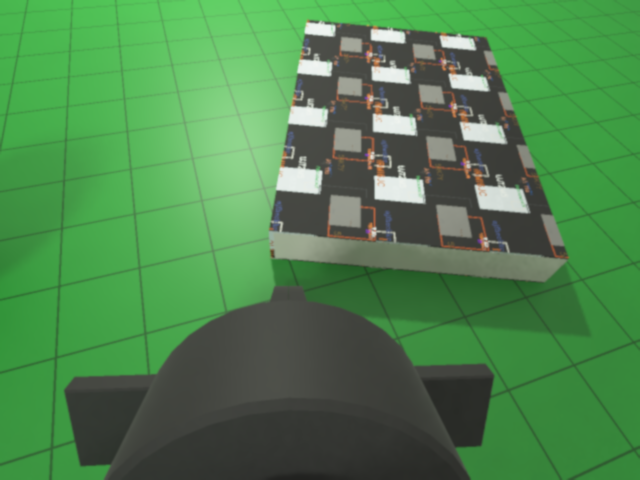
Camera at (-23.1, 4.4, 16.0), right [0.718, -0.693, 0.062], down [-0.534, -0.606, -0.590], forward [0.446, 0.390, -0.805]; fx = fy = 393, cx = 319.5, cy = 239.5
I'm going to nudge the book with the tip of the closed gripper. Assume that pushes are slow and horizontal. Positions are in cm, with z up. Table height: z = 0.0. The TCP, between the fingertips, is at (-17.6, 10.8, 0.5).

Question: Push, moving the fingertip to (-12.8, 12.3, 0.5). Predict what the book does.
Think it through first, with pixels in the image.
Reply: The push goes from (288, 292) to (339, 217).
In the image, it goes mostly up.
The center of mass is at (401, 124). Projected to the push's height, it's at (399, 132).
The push's line passes through the center of mass.
Pushing up, through the center of mass, slides it with almost no turn.
Answer: It slides along with almost no turn.

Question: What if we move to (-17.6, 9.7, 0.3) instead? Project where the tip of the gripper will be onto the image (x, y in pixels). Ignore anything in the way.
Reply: (305, 311)
